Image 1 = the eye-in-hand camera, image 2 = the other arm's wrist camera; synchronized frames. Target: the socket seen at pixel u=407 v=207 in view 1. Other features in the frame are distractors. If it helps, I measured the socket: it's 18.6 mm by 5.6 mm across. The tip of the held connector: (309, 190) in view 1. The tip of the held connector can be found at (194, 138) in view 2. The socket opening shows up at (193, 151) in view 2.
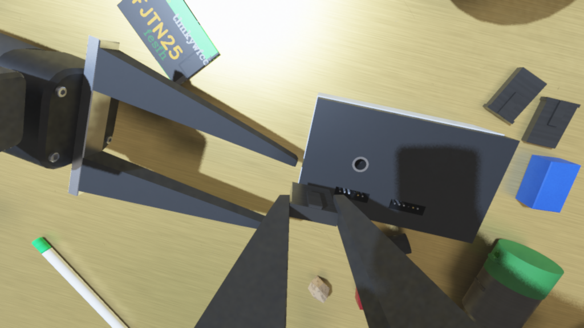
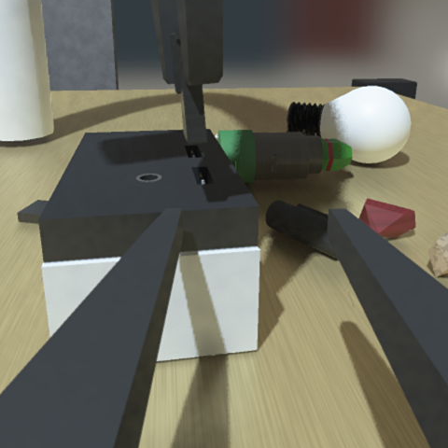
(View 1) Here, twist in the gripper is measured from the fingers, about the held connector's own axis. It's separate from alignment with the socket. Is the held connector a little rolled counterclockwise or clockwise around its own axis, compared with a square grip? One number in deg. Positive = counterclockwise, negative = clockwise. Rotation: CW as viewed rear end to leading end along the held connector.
-13

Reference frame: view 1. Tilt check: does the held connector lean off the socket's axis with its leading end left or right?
left

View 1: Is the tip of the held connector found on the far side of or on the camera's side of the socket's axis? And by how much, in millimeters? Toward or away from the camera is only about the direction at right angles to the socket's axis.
31.2 mm to the camera's side

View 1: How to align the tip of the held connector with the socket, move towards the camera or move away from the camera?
away

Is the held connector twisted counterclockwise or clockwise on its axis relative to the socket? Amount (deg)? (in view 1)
1° clockwise
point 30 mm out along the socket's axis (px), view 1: (426, 237)
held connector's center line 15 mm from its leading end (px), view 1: (311, 202)
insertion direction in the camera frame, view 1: [0.11, -0.29, 0.95]
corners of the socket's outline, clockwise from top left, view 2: (184, 145), (197, 145), (202, 157), (188, 158)
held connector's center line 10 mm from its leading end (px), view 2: (191, 101)
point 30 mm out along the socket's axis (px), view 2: (191, 75)
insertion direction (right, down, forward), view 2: [0.00, 0.96, 0.28]
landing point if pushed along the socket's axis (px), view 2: (195, 201)
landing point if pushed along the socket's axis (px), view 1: (311, 177)
